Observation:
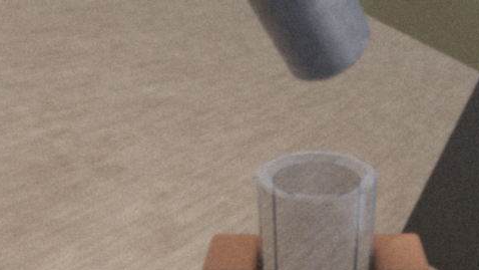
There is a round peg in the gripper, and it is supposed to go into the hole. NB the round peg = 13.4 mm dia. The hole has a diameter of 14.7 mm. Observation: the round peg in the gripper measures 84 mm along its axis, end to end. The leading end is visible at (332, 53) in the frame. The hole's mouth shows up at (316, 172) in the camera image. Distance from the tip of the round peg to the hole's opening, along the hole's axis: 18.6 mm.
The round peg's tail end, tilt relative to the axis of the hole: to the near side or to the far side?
Near side
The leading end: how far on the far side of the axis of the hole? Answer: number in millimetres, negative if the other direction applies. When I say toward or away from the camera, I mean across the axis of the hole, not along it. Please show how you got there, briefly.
Leading end at (332, 53), hole at (316, 172)
Gap along the axis ≈ 18.6 mm
Pushed straight in, it lands at (329, 169)
Its miss has a component of 3.9 px to the far side
Scale that way ≈ 2.43 px/mm
Offset = 3.9 / 2.43 = 1.6 mm
Answer: 1.6
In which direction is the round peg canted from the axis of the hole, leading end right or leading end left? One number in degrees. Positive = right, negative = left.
25
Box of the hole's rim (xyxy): [272, 155, 361, 191]
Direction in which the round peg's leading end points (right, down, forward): [0.43, 0.50, 0.76]
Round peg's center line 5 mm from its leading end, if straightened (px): (332, 18)
